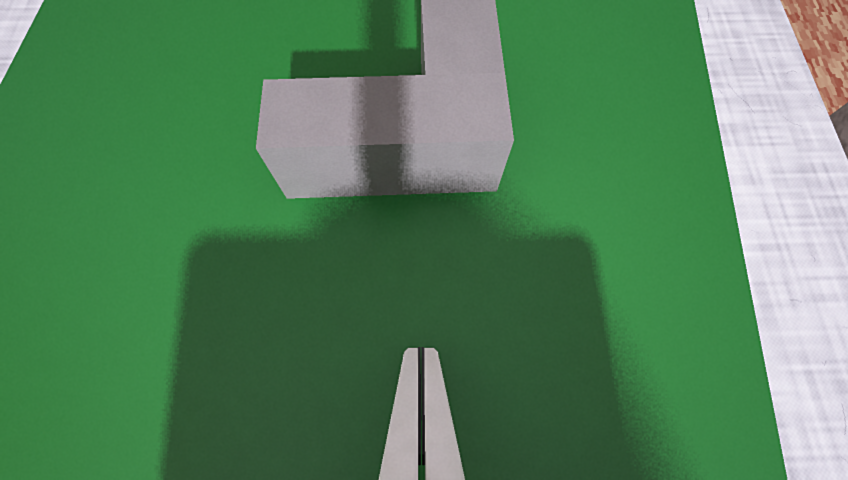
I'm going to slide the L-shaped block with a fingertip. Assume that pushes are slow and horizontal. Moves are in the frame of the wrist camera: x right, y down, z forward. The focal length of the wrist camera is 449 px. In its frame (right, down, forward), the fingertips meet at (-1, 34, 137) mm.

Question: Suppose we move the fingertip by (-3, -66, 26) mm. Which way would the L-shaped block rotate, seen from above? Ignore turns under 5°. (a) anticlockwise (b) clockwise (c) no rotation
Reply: c

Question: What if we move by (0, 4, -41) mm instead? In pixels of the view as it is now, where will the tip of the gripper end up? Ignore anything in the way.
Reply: (419, 418)
